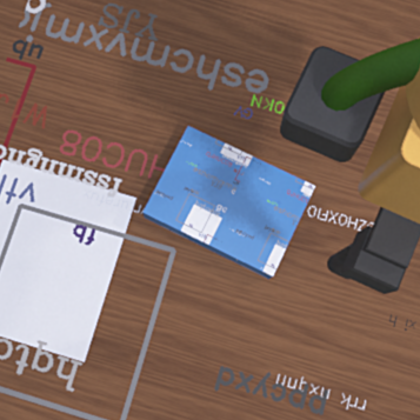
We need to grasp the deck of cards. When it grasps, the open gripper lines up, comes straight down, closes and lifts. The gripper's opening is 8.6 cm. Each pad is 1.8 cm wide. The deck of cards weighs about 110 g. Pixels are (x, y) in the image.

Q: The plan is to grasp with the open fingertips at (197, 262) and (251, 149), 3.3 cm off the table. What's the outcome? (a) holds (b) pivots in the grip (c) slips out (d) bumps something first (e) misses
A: e
